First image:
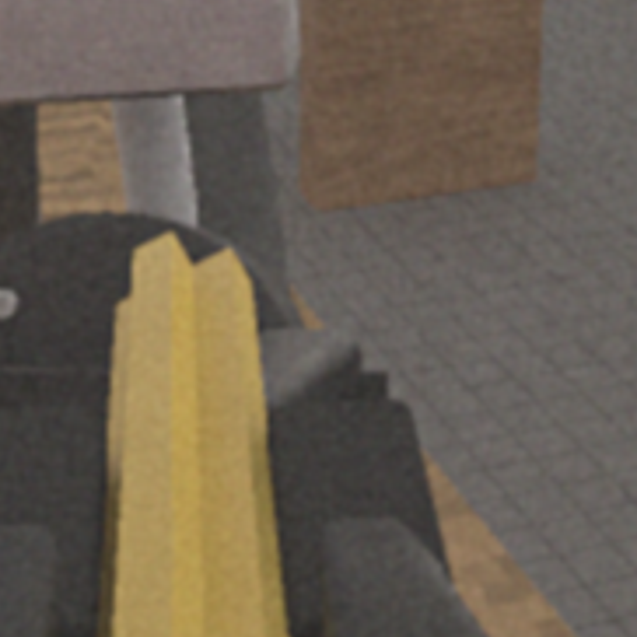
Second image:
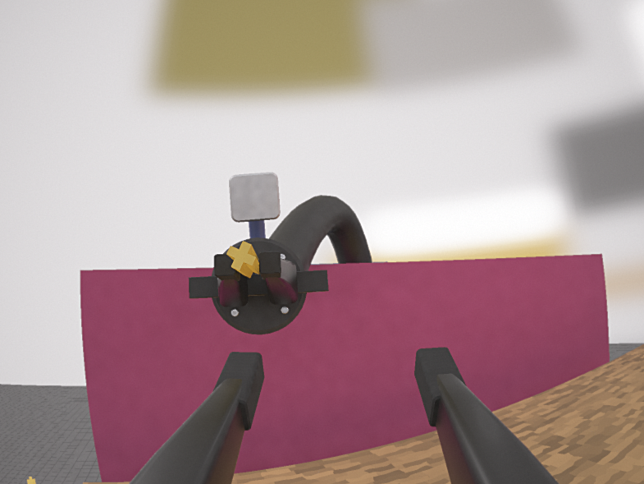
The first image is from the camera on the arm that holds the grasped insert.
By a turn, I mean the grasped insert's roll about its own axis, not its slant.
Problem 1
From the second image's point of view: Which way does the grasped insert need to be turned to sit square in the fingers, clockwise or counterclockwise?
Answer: counterclockwise
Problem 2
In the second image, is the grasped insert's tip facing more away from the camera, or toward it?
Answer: toward
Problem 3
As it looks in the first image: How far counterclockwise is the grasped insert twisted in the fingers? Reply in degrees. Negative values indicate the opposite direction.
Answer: 27
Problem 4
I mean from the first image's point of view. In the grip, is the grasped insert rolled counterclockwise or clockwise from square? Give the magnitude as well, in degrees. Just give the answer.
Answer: 27 deg counterclockwise
